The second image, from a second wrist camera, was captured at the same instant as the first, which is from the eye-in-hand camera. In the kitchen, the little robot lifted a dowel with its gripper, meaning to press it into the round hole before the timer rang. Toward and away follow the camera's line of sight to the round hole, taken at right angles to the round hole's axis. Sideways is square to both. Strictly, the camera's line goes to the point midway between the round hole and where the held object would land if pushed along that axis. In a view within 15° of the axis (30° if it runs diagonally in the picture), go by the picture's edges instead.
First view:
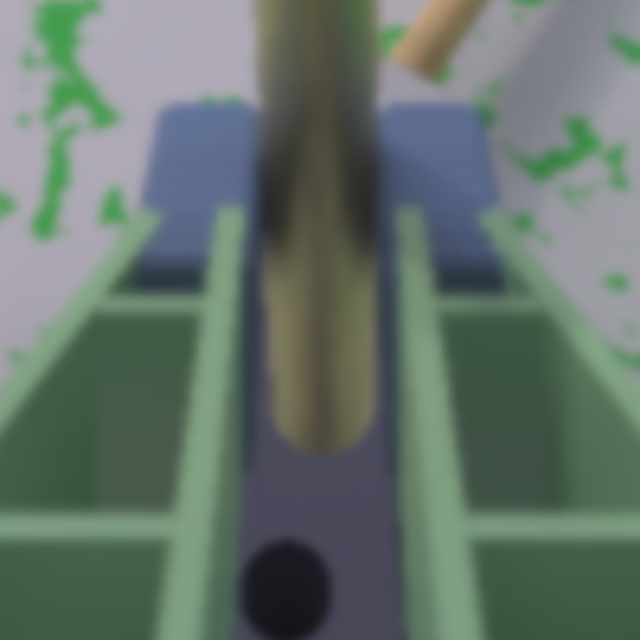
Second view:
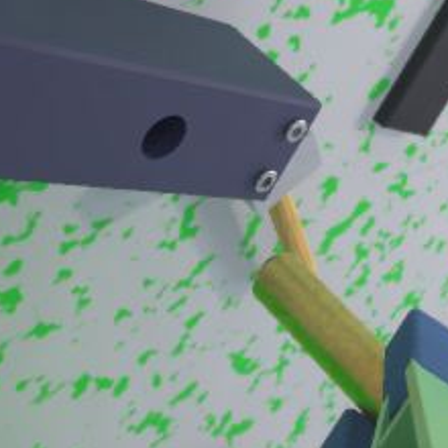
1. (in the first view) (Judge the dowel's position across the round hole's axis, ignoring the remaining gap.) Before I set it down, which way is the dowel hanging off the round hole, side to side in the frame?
Right
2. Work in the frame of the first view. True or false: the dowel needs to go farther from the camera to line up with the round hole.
False
